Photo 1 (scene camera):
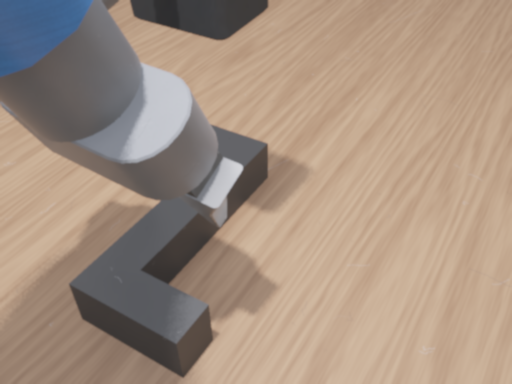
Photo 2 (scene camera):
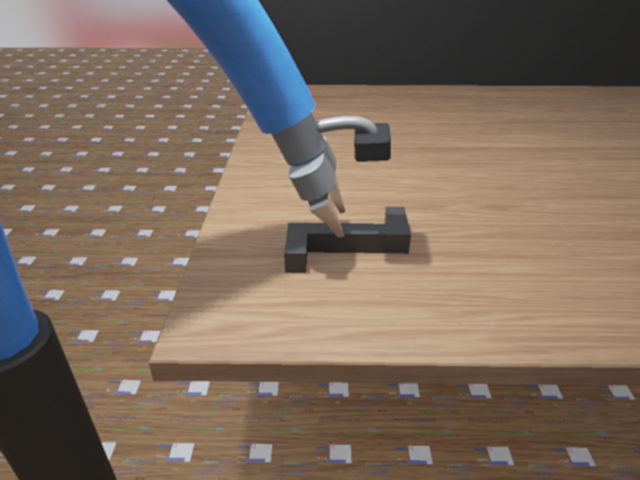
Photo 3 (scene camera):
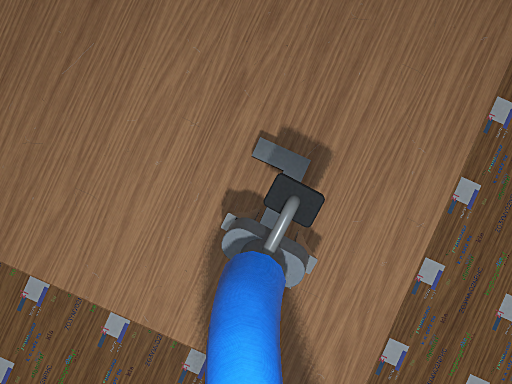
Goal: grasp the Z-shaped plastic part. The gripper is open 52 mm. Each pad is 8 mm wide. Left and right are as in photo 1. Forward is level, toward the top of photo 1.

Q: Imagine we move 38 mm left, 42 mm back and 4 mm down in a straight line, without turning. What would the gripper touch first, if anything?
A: Nothing
